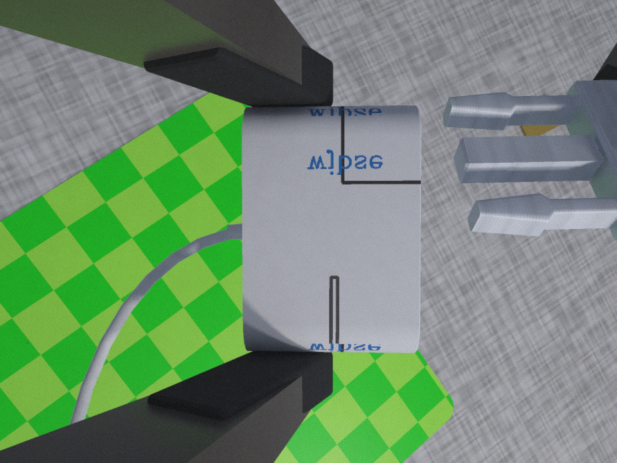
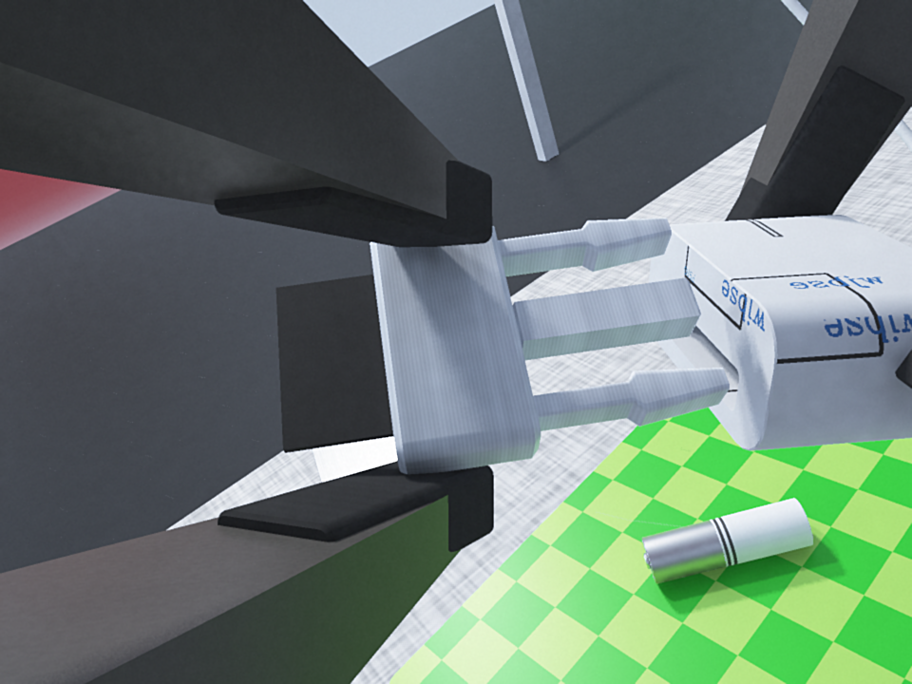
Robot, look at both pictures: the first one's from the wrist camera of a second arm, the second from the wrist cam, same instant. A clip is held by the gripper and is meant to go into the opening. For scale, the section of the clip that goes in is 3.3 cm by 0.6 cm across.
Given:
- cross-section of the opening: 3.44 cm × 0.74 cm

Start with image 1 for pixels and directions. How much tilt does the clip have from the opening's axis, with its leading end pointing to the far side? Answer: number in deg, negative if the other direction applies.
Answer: -4
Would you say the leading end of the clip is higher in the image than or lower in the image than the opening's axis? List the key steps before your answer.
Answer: Leading end at (459, 160), opening at (408, 231)
Gap along the axis ≈ 7.7 mm
Pushed straight in, it lands at (419, 160)
Its miss has a component of 70.6 px toward the top of the picture
Scale that way ≈ 4.75 px/mm
Offset = 70.6 / 4.75 = 14.9 mm
So: higher
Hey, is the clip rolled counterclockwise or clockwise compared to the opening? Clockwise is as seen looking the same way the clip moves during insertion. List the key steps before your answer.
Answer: Across its leading end, its midline runs from (445, 106) to (475, 223)
Matched to the opening, that would run from (458, 84) to (460, 236)
So it's rolled about 34° clockwise
So: clockwise
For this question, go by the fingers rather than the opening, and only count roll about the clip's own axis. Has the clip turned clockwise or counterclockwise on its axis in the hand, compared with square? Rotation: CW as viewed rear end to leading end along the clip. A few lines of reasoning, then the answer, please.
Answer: Across its leading end, its midline runs from (445, 106) to (475, 223)
Square in the fingers, that would run from (439, 138) to (485, 189)
So it's rolled about 31° counterclockwise
So: counterclockwise
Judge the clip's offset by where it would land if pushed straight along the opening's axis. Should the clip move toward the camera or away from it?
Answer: away
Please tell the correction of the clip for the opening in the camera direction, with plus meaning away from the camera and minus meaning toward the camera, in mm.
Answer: +13.4 mm
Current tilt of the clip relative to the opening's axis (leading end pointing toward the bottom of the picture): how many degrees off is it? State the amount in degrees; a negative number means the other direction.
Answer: 1
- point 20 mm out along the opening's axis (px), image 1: (498, 231)
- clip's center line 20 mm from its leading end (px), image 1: (560, 158)
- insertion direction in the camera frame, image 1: [-1.00, 0.00, 0.05]
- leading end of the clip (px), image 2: (690, 306)
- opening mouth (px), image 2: (694, 345)
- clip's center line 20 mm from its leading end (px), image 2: (558, 325)
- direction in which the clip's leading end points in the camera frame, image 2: [0.99, -0.14, 0.06]
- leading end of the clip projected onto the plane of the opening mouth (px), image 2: (741, 303)
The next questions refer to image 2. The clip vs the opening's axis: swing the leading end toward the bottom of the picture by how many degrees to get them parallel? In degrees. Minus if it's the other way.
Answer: 4
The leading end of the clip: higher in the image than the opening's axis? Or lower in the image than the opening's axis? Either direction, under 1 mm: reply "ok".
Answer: higher
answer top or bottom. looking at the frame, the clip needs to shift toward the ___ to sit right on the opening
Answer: bottom
